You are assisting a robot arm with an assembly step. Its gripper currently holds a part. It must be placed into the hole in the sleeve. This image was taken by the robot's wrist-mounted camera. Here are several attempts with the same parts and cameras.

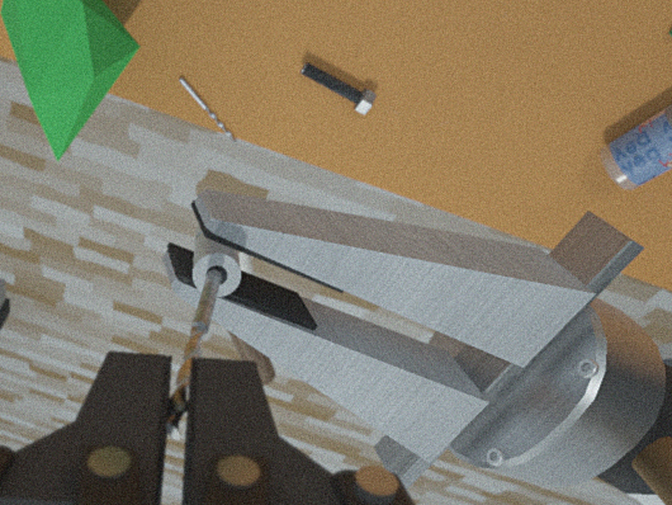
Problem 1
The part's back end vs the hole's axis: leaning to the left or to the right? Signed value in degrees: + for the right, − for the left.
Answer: -6.3

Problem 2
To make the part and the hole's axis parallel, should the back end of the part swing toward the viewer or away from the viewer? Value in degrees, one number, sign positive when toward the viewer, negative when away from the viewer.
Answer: -2.5
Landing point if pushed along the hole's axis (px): [214, 275]

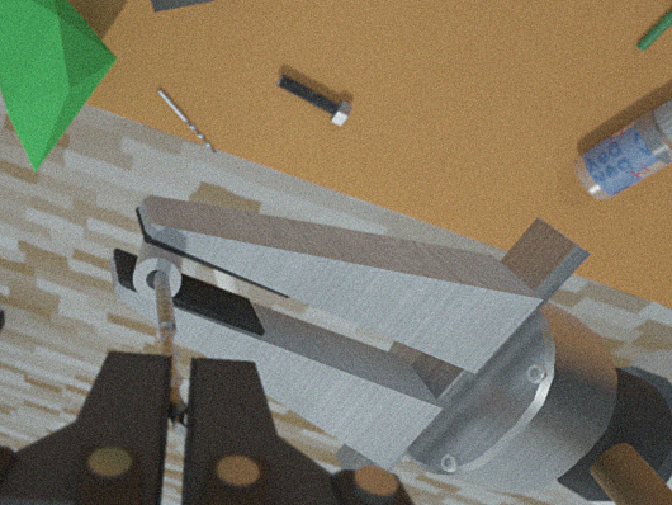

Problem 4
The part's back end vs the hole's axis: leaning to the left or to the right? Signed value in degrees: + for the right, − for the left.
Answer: 6.2

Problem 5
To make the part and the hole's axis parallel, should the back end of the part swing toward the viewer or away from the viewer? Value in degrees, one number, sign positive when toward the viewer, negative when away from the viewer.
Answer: -2.8
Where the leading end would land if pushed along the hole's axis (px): [161, 276]

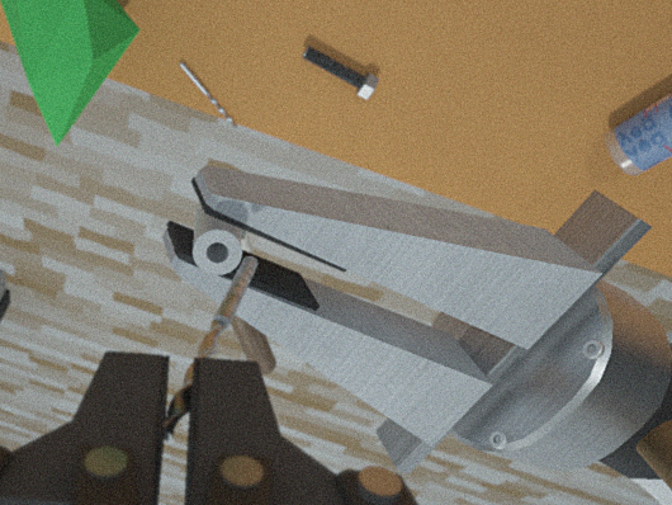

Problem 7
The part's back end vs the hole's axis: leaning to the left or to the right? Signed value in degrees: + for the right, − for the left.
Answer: -15.3

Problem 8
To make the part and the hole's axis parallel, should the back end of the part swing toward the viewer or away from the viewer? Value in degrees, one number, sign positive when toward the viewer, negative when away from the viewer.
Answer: 0.7
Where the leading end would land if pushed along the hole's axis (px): [250, 258]

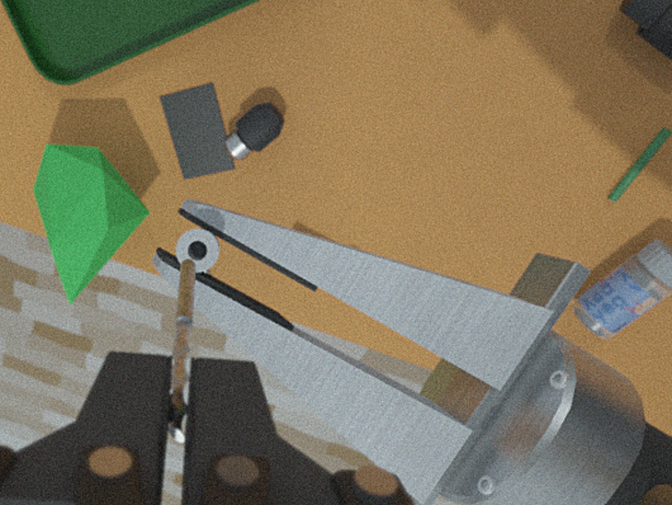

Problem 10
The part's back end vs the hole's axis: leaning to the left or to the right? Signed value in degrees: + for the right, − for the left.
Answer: 1.0

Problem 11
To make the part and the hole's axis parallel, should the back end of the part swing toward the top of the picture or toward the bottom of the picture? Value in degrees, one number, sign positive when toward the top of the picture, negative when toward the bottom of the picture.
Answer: 21.8
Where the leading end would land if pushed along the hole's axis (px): [192, 260]

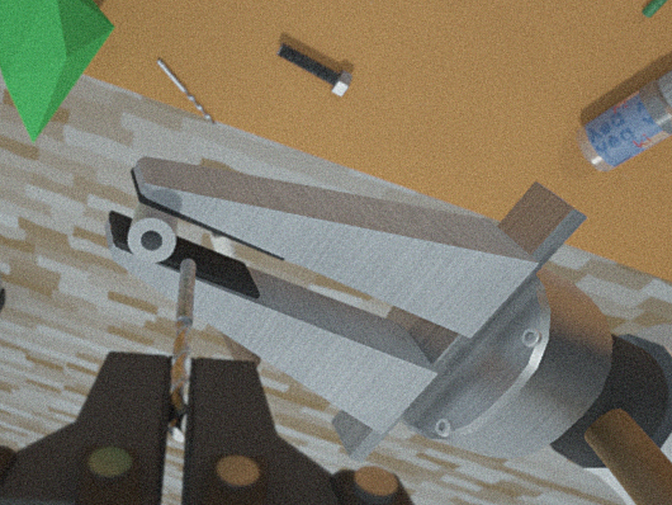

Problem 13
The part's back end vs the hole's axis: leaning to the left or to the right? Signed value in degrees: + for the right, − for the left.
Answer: 0.0

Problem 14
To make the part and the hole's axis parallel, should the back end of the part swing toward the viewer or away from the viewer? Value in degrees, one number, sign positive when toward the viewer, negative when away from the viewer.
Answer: 0.0
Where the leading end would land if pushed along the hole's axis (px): [188, 256]

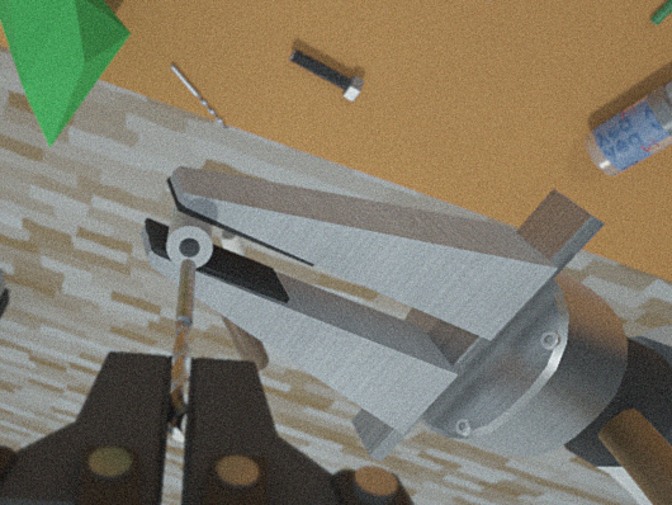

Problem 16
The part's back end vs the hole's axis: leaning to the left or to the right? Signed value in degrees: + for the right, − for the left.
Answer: 0.0

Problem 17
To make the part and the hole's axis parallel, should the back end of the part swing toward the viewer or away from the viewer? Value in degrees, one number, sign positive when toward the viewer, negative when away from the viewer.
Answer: 0.0
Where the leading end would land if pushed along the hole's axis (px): [189, 247]

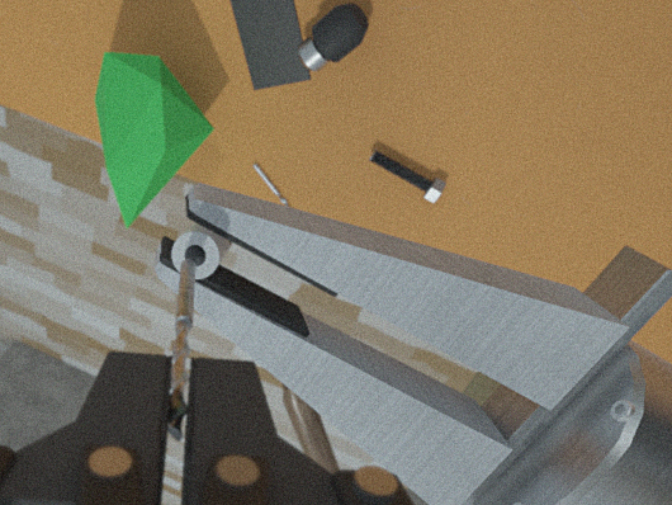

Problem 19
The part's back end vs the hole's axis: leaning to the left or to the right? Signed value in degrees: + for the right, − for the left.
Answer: 9.7

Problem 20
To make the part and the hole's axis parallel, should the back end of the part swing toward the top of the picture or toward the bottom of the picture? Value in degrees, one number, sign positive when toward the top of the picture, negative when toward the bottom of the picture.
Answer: 11.4
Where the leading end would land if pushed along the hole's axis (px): [189, 263]

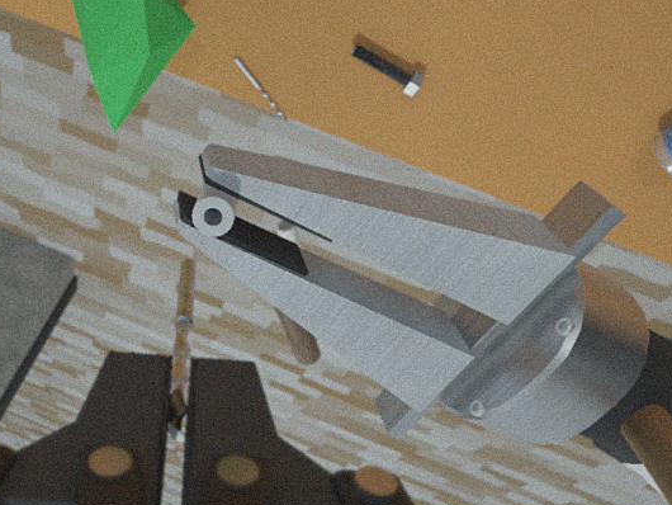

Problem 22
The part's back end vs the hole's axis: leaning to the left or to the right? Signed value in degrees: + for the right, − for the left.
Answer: 6.3

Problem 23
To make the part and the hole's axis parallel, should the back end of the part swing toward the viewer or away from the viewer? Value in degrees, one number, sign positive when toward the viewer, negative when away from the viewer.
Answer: -2.1
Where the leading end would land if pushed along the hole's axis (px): [204, 218]
